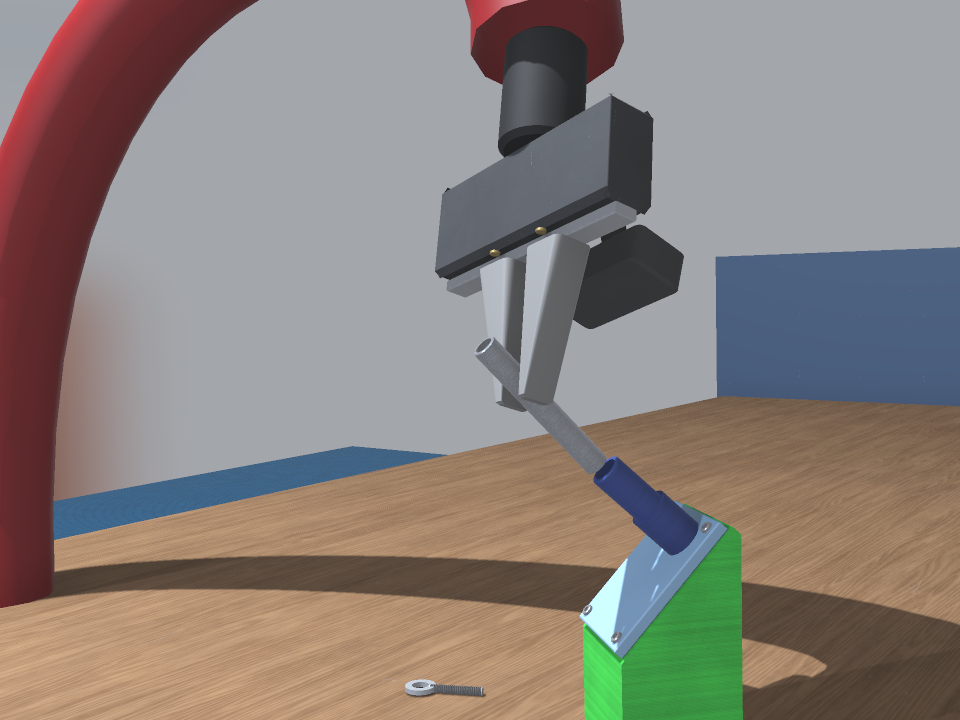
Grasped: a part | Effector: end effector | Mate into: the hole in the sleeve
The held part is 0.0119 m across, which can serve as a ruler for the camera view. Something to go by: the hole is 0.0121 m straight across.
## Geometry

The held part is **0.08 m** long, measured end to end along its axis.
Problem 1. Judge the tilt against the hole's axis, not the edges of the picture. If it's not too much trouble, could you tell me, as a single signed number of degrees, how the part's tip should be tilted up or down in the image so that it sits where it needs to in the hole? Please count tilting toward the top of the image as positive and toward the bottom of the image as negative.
+5°

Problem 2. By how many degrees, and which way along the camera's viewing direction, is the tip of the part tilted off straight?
8° away from the camera

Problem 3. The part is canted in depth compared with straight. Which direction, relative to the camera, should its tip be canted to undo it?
Toward the camera

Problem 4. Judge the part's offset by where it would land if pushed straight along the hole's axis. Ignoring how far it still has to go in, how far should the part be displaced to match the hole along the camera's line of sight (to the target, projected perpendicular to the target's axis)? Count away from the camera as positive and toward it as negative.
-3.2 mm
